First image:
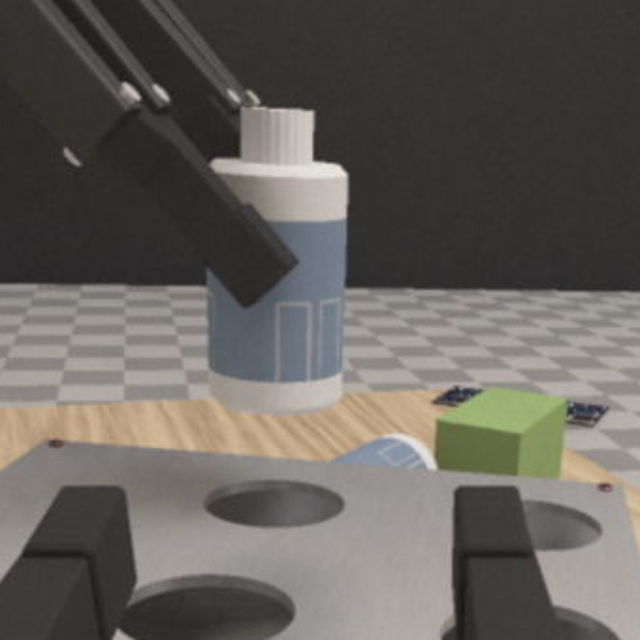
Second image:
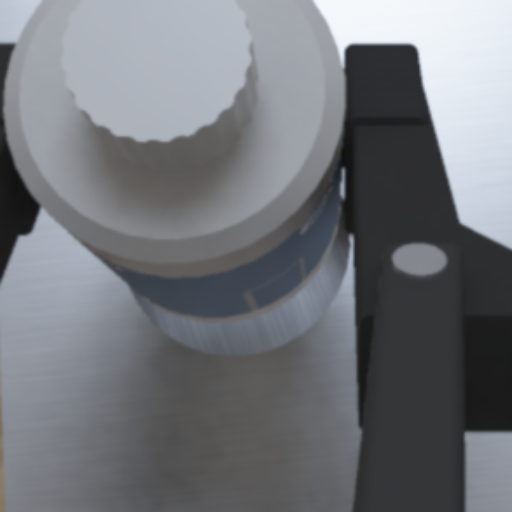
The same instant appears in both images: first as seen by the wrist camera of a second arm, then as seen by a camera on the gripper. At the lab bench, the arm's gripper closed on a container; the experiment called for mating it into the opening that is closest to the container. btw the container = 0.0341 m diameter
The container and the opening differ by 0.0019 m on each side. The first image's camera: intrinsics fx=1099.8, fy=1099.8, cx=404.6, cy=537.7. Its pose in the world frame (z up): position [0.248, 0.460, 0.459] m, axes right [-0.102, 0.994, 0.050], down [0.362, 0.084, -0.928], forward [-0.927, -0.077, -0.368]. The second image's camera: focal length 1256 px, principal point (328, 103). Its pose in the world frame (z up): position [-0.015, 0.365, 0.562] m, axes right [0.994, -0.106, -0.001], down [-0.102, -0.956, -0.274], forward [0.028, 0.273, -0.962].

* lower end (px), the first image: (275, 399)
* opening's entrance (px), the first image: (274, 502)
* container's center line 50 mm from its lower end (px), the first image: (276, 199)
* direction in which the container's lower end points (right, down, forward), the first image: [-0.05, 0.93, 0.37]
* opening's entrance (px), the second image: (235, 238)
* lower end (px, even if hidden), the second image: (221, 204)
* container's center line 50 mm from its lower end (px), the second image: (182, 110)
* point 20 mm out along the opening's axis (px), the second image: (226, 215)
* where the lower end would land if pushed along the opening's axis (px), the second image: (235, 238)
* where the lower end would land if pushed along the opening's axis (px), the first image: (274, 502)
